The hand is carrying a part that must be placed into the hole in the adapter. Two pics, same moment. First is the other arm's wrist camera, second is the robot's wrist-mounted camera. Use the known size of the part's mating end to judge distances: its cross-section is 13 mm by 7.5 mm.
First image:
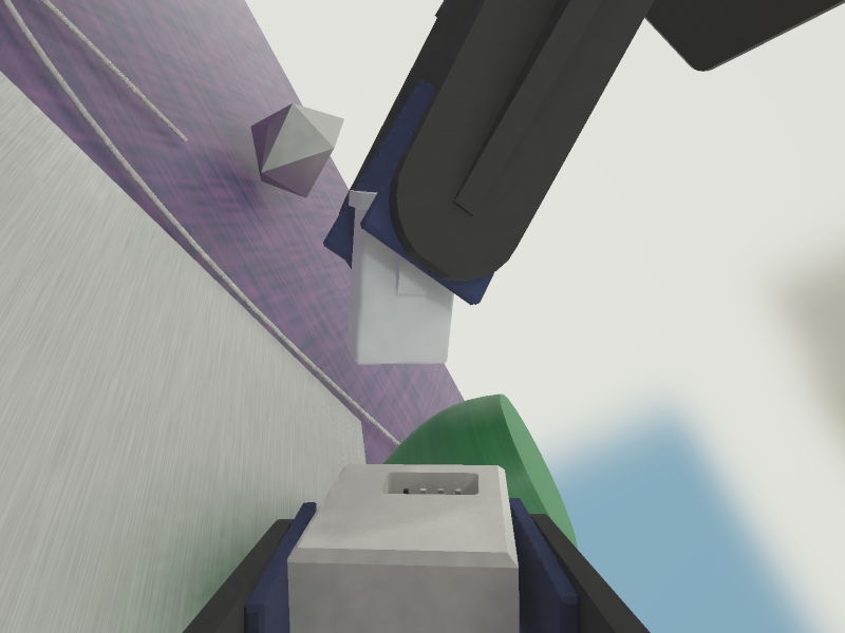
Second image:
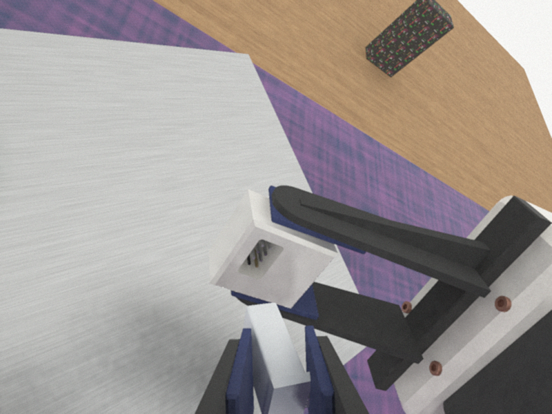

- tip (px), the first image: [396, 356]
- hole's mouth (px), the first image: [431, 482]
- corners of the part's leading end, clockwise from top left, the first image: [345, 348], [431, 348], [448, 364], [355, 365]
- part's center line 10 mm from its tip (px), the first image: [401, 286]
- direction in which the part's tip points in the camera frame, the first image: [-0.09, 0.97, 0.22]
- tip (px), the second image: [257, 322]
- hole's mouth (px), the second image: [260, 260]
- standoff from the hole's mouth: 18.2 mm
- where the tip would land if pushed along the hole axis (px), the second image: [250, 270]
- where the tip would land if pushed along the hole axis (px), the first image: [399, 481]
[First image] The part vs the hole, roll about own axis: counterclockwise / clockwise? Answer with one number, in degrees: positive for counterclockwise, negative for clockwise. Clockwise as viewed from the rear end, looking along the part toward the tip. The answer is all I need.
22.4
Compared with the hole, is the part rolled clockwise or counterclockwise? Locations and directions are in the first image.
counterclockwise
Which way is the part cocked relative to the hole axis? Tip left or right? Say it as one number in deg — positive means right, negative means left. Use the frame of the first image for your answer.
-6.2
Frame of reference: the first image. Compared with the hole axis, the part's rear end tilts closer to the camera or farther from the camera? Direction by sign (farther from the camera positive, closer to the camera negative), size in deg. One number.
-7.3
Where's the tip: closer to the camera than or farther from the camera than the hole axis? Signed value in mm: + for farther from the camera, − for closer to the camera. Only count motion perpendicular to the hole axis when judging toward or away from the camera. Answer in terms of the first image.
1.0
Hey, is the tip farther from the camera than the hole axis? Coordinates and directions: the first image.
yes
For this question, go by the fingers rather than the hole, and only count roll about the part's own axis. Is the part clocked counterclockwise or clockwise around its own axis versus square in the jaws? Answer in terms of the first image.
clockwise
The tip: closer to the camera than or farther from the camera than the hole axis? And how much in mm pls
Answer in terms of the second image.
3.4 mm farther
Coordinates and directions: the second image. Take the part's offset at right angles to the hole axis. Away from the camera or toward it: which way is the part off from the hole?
away
